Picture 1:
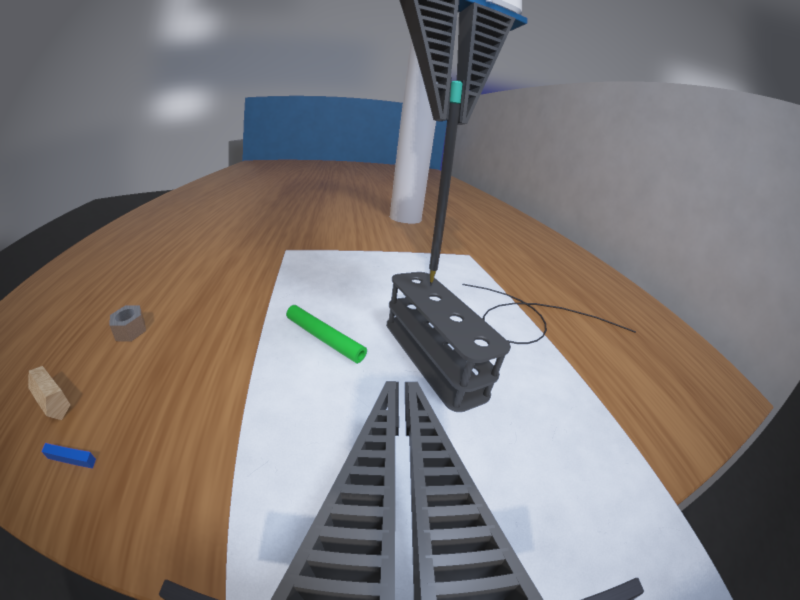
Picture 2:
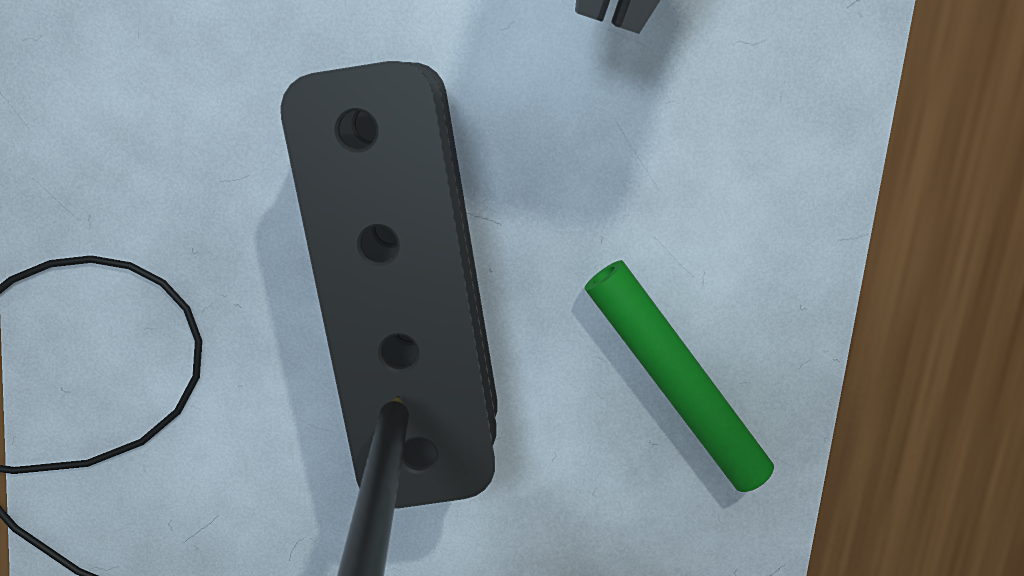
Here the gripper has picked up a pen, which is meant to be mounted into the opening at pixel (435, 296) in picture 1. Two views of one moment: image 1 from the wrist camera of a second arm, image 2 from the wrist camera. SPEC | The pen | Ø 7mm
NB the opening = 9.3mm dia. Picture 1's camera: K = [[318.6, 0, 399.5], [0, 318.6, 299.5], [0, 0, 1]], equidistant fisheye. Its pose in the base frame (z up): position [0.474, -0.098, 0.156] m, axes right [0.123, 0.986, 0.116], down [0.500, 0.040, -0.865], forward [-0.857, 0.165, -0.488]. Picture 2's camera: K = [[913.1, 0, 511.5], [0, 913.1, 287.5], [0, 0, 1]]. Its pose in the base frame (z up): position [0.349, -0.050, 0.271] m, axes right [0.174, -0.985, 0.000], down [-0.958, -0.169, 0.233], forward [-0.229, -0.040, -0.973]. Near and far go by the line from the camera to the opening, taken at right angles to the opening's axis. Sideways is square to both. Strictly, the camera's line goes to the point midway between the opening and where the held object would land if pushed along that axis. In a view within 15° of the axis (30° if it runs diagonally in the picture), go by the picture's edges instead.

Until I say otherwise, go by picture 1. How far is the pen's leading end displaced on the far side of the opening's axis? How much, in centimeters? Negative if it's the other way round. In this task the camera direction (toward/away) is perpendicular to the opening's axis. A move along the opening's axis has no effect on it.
0.95
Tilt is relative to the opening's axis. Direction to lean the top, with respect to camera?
Away from the camera.
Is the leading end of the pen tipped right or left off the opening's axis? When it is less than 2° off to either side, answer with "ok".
ok
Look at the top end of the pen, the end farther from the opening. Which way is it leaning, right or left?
Left
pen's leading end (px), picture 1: (430, 285)
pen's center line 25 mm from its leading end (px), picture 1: (435, 256)
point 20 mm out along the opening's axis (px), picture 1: (439, 272)
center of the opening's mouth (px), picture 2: (398, 353)
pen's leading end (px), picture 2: (397, 397)
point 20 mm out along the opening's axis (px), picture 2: (388, 378)
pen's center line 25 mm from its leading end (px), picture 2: (391, 428)
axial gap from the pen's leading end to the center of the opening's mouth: 0.35 cm
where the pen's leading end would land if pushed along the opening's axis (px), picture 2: (399, 392)
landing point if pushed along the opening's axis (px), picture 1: (430, 289)
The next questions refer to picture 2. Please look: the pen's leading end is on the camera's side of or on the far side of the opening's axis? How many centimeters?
1.00 cm to the far side
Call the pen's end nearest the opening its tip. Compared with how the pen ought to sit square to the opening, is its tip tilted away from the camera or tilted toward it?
Away from the camera
